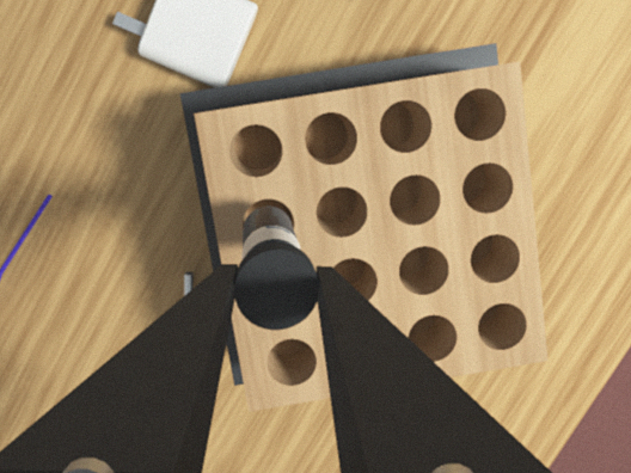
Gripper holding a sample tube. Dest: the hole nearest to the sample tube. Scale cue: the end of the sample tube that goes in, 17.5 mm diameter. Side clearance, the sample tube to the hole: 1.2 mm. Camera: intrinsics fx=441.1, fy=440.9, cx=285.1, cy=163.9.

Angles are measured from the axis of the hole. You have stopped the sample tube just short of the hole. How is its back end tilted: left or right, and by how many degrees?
Right, 3°
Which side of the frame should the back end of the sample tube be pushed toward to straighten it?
Left
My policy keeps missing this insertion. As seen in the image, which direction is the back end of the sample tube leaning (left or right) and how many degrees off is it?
Right, 3 degrees
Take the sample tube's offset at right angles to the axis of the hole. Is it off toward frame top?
Yes
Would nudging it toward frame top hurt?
Yes
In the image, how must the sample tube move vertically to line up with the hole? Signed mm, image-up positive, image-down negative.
-1 mm
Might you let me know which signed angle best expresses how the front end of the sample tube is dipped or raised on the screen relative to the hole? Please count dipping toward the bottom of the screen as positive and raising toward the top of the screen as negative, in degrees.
-2°
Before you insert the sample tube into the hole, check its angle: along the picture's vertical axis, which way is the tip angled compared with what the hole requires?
Up
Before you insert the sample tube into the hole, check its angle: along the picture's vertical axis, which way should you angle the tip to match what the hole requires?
Down
